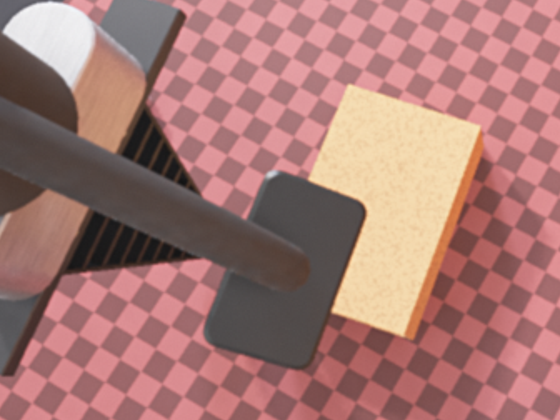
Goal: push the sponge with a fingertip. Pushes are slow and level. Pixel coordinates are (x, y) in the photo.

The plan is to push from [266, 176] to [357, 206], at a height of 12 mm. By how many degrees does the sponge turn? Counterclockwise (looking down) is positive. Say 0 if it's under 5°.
0
